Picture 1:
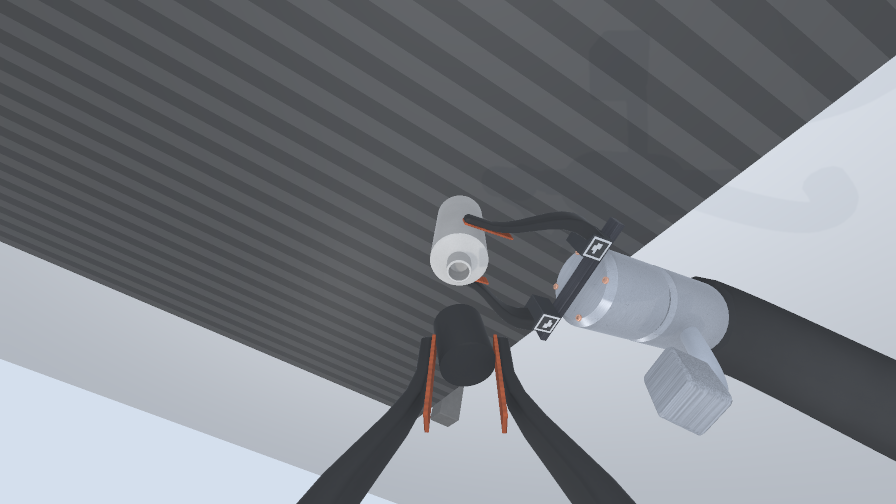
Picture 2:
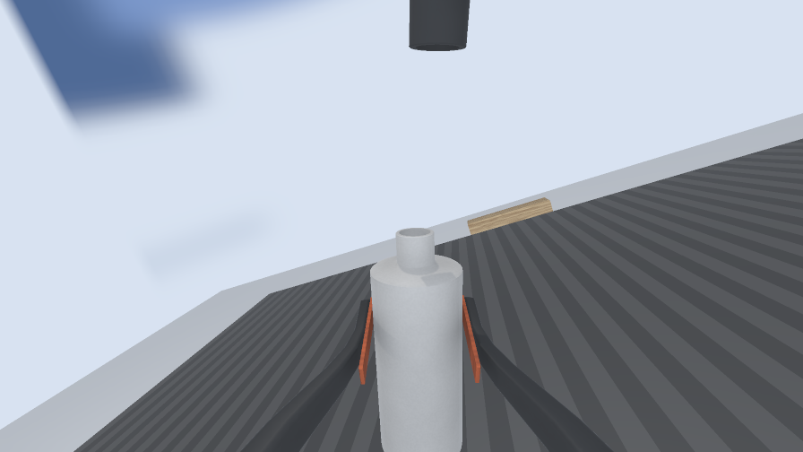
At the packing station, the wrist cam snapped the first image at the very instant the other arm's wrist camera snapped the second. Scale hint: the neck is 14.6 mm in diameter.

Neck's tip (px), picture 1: (458, 271)
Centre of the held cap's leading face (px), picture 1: (457, 324)
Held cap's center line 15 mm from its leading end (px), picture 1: (464, 349)
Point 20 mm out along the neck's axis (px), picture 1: (458, 289)
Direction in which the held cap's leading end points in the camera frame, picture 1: [-0.13, -0.43, 0.89]
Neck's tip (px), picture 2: (414, 232)
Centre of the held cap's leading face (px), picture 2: (437, 47)
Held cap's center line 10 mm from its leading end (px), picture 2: (439, 13)
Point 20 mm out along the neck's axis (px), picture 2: (413, 178)
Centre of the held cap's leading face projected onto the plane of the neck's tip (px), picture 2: (439, 228)
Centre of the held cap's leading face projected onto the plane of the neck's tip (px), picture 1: (459, 254)
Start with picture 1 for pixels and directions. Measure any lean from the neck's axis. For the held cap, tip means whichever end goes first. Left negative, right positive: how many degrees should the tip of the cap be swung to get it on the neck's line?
10°
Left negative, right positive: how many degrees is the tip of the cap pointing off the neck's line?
-10°
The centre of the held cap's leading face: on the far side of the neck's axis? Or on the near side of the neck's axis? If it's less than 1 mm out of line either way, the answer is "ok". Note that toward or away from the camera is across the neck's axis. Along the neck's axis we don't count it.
Near side
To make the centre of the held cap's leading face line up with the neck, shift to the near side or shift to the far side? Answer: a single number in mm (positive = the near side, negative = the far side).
-11
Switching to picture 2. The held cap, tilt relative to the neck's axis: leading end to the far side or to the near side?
Far side
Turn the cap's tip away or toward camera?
toward
